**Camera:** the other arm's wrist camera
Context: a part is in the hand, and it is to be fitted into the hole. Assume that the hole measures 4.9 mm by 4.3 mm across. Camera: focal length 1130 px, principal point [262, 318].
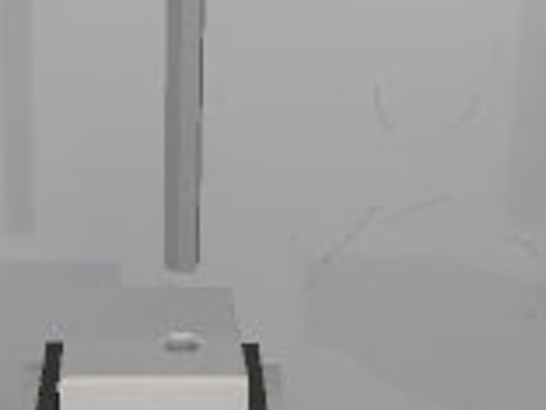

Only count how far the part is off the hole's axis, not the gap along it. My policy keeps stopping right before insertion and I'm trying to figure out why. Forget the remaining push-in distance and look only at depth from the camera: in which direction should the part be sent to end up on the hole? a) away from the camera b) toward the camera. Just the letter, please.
a

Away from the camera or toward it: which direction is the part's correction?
Away from the camera.
